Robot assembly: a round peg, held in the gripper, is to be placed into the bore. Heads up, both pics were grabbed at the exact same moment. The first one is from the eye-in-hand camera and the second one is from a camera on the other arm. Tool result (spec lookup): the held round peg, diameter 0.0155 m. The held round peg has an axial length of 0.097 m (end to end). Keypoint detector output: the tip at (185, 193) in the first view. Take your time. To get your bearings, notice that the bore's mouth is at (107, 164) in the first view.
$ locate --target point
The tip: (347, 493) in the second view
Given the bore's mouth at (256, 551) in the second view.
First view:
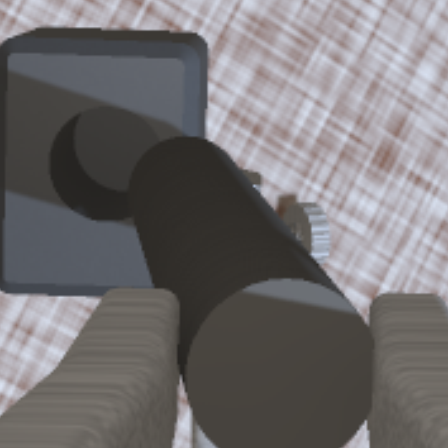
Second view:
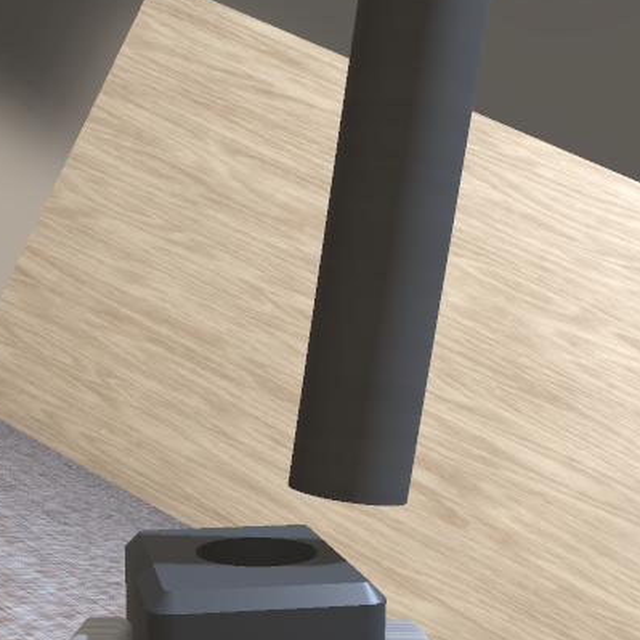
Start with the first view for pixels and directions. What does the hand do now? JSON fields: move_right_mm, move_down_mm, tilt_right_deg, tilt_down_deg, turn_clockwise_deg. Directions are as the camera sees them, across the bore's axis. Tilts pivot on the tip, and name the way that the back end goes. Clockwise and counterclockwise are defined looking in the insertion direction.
{"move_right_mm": -11.2, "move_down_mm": -2.9, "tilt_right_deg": -8, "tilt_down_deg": 0, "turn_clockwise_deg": 0}
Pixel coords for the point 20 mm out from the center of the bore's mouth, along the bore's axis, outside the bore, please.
(91, 184)
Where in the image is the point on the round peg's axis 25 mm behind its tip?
(202, 223)
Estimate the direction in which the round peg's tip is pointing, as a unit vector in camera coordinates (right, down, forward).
[-0.16, -0.10, 0.98]
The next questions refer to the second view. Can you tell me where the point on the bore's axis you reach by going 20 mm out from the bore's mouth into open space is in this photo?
(257, 397)
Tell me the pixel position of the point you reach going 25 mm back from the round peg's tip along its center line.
(377, 296)
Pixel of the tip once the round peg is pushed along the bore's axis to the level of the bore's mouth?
(345, 552)
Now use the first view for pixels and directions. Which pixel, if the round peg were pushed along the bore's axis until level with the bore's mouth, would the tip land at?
(188, 184)
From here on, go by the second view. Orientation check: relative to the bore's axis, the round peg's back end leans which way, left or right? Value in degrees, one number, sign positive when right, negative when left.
7.4
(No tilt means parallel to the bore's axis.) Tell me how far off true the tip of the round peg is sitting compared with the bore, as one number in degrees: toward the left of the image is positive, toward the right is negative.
7.4°
